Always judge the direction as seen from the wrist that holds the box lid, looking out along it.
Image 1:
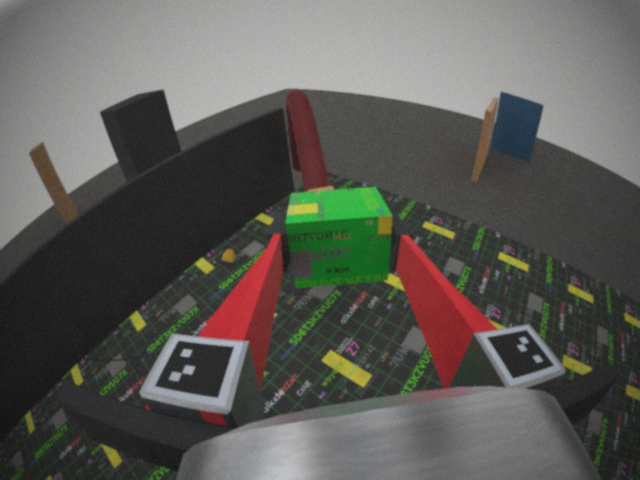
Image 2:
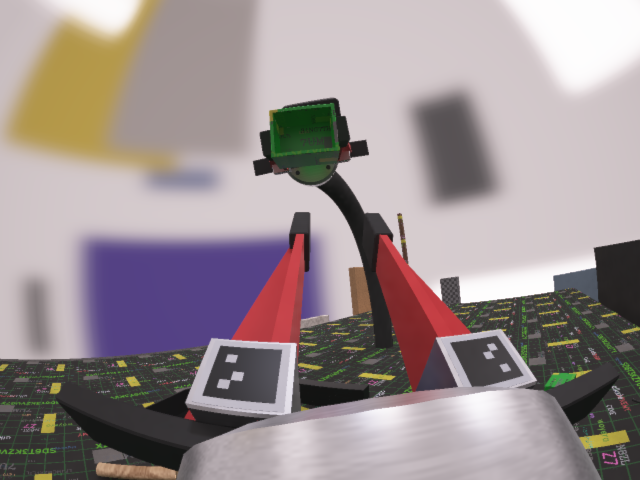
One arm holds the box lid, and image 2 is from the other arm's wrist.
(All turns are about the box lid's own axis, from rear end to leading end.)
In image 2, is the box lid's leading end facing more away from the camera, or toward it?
toward
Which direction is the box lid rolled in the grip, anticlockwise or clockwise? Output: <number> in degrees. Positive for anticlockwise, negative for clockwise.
+5
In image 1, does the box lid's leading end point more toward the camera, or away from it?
away
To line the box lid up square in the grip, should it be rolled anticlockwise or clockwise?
clockwise
